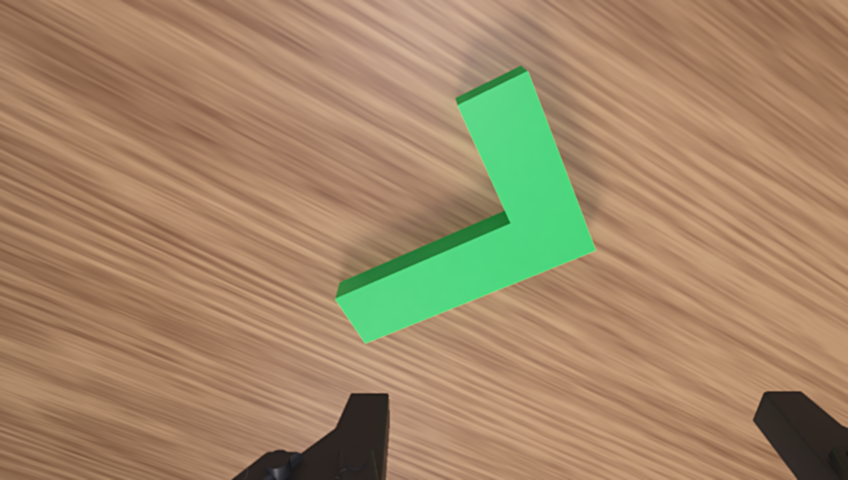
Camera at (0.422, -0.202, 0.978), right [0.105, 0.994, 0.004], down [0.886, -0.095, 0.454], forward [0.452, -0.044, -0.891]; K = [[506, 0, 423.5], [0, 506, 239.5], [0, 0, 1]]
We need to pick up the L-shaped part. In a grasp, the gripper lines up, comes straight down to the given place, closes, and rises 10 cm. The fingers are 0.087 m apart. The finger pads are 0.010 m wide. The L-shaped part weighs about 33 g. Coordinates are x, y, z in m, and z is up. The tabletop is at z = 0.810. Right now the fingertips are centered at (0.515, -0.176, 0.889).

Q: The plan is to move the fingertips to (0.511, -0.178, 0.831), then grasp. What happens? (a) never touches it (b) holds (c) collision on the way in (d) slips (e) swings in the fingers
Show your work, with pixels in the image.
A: Open fingertips: (391, 270) and (649, 269)
Their height above the table: 0.021 m
Way in: clear.
Between the pads: nothing. They close 0.009 m short of it.
Answer: a
